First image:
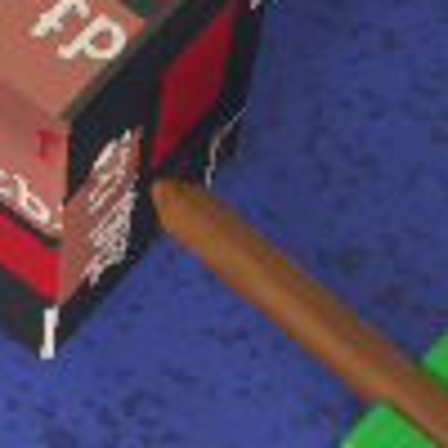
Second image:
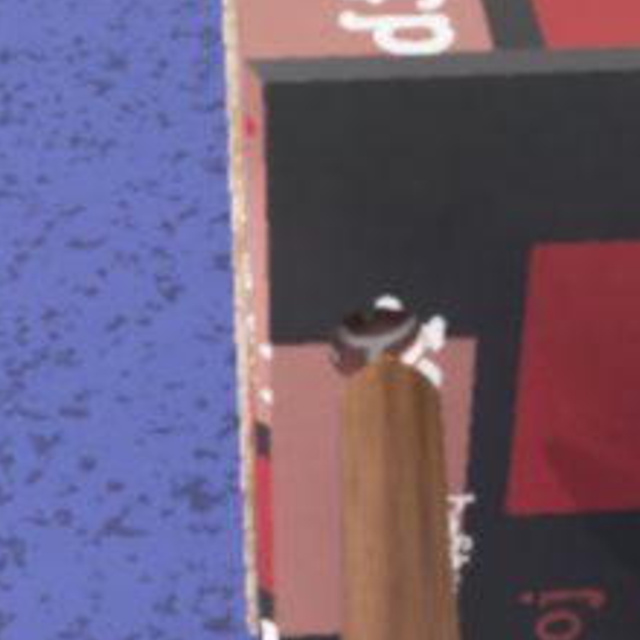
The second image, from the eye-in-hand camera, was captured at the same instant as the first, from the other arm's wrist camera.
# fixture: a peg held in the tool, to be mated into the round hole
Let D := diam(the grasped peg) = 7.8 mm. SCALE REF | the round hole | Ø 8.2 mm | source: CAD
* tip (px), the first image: [156, 184]
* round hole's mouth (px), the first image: [104, 164]
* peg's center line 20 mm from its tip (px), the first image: [267, 278]
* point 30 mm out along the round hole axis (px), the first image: [278, 292]
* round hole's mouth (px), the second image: [377, 346]
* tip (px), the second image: [388, 364]
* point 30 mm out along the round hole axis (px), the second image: [416, 604]
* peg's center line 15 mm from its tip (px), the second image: [394, 494]
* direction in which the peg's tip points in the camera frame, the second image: [0.00, -0.71, 0.70]
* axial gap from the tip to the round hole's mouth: 9 mm
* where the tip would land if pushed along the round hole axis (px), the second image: [377, 298]
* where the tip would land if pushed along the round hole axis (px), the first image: [106, 147]

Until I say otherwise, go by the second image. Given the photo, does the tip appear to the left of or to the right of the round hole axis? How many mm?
1 mm right

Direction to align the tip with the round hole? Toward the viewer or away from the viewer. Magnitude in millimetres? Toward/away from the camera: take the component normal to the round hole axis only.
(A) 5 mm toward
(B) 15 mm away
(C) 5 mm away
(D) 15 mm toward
C

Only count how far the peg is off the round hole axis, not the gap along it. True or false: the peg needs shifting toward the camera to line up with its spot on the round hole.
False

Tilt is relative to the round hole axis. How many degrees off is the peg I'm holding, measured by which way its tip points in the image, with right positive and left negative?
3.8°

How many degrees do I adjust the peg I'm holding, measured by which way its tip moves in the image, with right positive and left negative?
-3.8°

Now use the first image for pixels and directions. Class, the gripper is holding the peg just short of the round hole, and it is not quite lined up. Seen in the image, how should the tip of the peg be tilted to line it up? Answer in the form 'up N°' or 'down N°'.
down 3.5°

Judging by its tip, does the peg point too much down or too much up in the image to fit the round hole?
up
